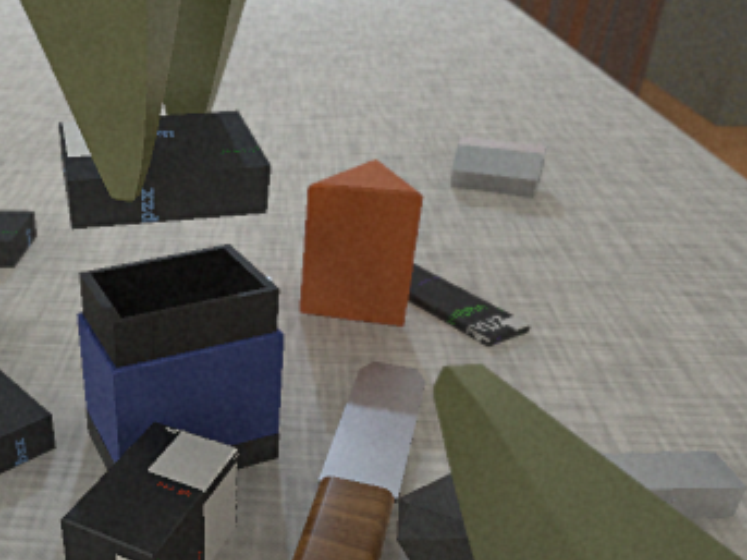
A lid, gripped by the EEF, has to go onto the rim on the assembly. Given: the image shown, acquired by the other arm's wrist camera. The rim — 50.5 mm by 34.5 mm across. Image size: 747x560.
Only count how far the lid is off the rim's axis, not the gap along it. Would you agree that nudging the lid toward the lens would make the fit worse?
No
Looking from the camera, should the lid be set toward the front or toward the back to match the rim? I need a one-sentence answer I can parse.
It should be set toward the front.
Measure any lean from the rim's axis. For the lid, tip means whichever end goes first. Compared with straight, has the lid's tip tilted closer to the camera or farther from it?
Farther from the camera.
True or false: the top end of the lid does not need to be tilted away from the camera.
False
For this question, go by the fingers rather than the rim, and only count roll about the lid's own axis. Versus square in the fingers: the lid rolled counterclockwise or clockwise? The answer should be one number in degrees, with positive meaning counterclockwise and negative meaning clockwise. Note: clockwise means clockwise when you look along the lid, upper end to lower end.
29.3
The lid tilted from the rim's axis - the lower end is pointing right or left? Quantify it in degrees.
1.8 deg left
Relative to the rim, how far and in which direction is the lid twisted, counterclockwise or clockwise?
It's twisted 11.5° clockwise.
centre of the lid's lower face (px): (159, 189)
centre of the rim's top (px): (176, 280)
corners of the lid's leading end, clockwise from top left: (62, 167), (235, 155), (266, 214), (71, 230)
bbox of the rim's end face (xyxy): [78, 243, 279, 323]
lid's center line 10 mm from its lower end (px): (159, 157)
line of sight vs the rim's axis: 63.3 deg
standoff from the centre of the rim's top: 24 mm
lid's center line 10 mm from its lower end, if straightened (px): (158, 156)
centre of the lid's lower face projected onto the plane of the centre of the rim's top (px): (162, 266)
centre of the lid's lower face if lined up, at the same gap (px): (174, 202)
